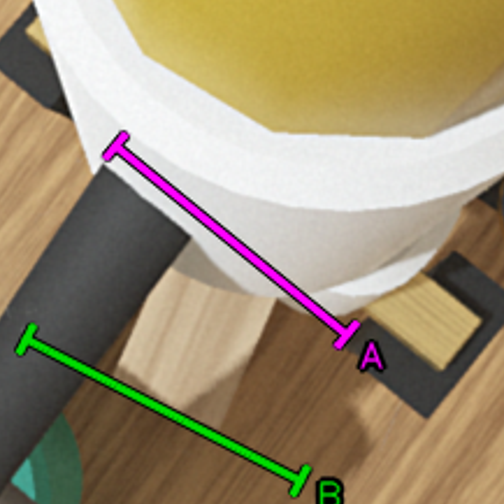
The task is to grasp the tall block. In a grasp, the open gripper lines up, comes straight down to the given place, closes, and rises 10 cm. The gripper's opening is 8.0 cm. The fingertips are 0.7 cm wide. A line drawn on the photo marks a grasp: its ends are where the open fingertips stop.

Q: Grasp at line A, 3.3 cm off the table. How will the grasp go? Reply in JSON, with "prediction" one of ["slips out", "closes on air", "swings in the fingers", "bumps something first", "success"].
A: {"prediction": "success"}
